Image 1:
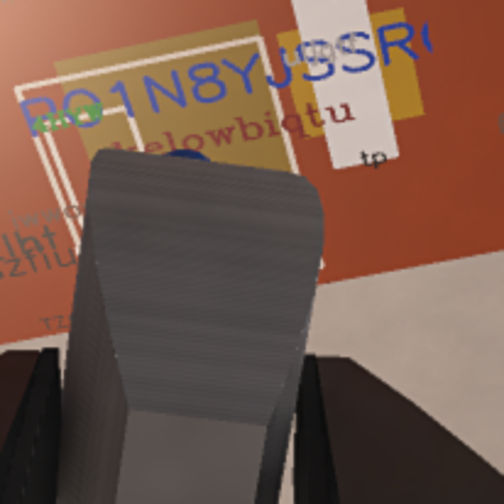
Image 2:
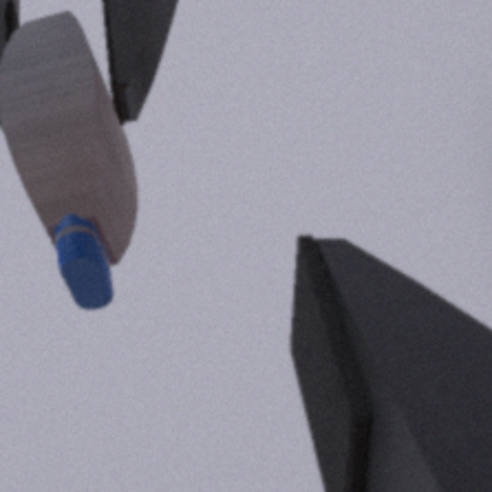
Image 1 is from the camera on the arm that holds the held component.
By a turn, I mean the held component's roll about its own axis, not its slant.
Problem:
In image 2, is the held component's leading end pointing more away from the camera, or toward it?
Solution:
Toward

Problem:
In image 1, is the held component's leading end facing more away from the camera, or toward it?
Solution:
Away

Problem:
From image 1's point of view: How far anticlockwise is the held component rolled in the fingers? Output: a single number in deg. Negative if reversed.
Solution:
-7
